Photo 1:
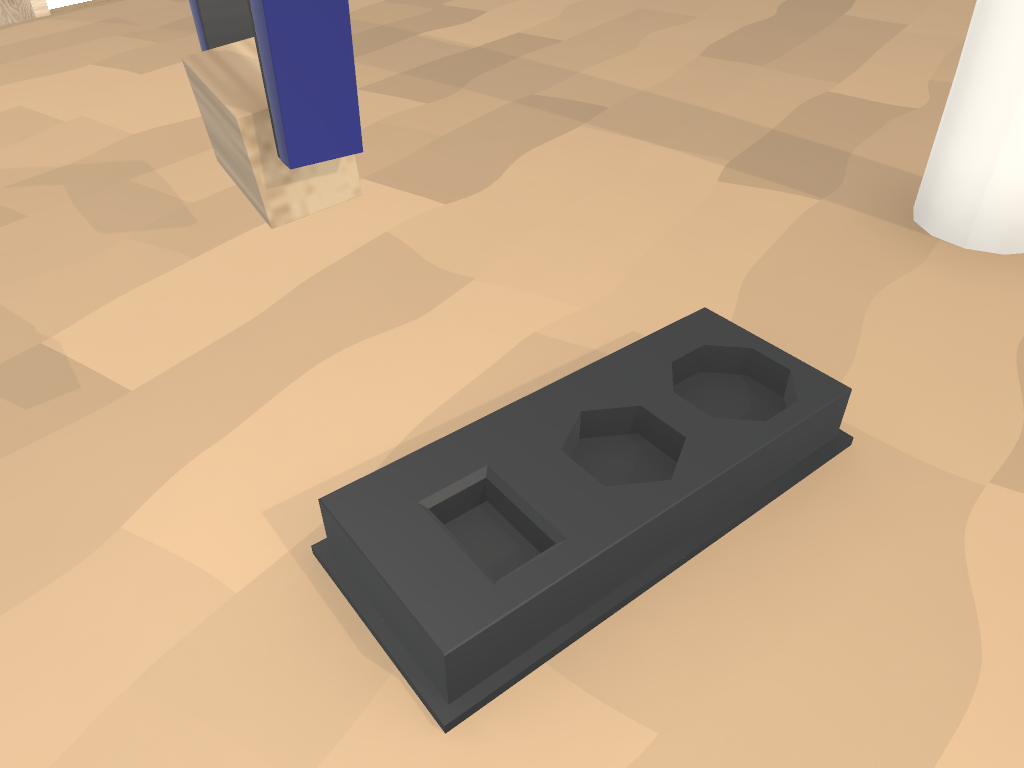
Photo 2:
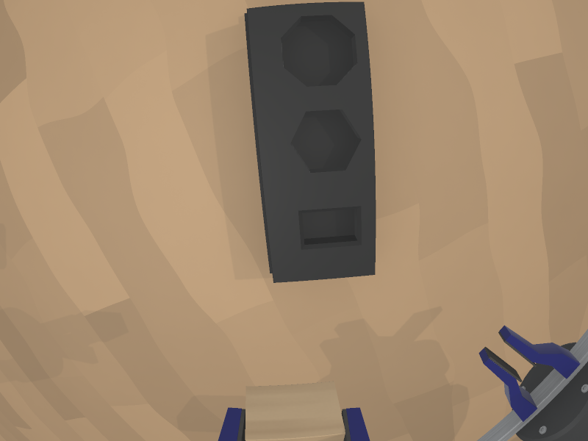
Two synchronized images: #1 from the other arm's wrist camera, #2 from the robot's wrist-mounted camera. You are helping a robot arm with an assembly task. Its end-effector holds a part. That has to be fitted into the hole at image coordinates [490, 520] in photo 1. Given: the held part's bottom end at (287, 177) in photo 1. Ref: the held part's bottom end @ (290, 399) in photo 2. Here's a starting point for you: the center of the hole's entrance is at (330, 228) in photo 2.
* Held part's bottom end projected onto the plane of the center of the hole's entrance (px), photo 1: (352, 515)
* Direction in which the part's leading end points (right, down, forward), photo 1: [0.05, 0.70, 0.71]
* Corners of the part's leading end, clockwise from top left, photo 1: (217, 162), (301, 133), (363, 195), (271, 229)
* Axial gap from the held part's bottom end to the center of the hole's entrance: 92 mm
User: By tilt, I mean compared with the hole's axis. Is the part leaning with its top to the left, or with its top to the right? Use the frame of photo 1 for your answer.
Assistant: Top to the left
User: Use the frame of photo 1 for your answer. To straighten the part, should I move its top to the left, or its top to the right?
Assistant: Top to the right
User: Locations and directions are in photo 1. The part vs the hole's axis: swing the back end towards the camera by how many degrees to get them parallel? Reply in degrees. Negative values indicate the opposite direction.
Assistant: -7
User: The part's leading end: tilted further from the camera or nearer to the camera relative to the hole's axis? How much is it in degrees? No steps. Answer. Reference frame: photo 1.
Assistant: 7 deg further
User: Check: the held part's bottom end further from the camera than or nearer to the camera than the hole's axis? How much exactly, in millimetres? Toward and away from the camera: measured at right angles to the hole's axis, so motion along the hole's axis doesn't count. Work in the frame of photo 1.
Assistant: 8 mm further
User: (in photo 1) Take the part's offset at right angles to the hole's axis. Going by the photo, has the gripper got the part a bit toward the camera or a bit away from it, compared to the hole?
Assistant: A bit away from the camera, 8 mm.
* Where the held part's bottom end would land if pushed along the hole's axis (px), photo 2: (291, 275)
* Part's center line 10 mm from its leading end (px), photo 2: (292, 423)
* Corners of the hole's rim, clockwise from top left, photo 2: (302, 214), (357, 209), (358, 242), (304, 246)
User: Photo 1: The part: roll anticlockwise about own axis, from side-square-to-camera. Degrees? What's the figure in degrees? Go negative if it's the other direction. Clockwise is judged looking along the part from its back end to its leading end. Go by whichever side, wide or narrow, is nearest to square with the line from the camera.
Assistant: +14
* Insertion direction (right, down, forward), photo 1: [0.01, 0.79, 0.62]
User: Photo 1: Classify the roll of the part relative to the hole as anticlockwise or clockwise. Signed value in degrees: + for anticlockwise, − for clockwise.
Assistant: -5
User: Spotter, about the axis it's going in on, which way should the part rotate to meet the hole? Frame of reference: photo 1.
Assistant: Counterclockwise
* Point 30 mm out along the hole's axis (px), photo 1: (487, 432)
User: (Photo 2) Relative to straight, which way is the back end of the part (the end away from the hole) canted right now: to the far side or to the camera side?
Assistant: Far side
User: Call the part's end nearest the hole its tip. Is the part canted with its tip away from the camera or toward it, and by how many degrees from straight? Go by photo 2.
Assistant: Tip toward the camera, 7°
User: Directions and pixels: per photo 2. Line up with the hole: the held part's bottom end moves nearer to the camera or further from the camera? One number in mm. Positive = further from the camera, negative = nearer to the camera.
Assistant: -26
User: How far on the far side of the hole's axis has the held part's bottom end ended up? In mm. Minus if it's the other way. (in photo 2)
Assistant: +26
